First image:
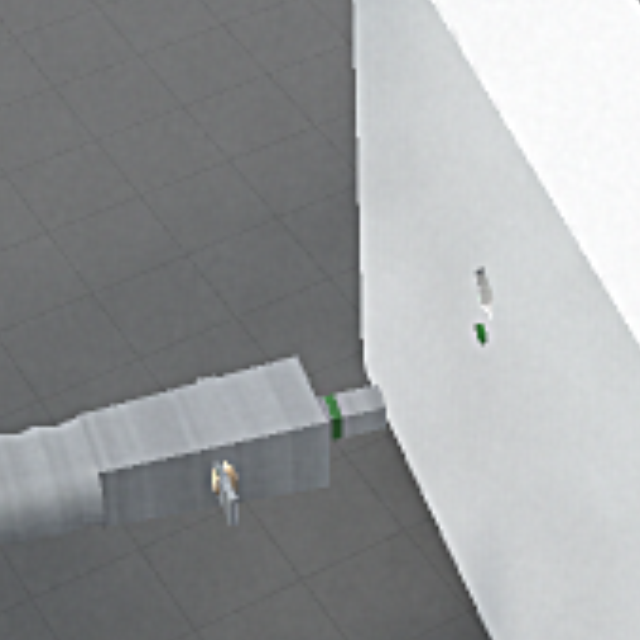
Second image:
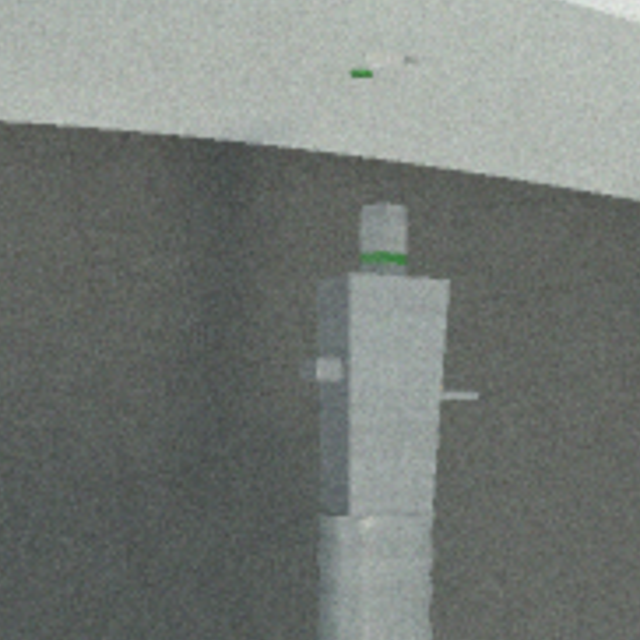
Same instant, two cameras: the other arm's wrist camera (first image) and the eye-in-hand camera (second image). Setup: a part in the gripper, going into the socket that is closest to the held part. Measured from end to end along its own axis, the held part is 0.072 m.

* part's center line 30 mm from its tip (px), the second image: (376, 539)
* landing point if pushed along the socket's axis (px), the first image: (498, 374)
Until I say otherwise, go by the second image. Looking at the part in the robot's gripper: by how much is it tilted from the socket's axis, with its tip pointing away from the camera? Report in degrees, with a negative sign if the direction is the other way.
3
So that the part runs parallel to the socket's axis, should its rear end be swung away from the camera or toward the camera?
away
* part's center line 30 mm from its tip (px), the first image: (62, 477)
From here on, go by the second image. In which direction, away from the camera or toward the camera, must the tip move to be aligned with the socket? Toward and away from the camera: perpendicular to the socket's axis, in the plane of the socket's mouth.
toward
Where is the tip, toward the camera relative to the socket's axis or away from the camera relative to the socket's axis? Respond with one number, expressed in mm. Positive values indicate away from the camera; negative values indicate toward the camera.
8.1
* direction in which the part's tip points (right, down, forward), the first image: [0.94, -0.21, 0.25]
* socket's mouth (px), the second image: (390, 60)
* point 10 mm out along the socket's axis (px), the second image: (384, 176)
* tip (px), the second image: (383, 207)
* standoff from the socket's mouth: 11.7 mm
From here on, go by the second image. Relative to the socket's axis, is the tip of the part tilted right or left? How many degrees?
left, 2°
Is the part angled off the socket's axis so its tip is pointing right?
no
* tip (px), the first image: (380, 405)
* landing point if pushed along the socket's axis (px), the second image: (390, 81)
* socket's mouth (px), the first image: (484, 292)
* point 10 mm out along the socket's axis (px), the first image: (382, 318)
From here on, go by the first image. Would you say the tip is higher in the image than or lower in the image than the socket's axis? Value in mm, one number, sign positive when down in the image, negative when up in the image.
7.7
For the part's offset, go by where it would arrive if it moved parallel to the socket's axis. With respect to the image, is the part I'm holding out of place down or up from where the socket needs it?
down
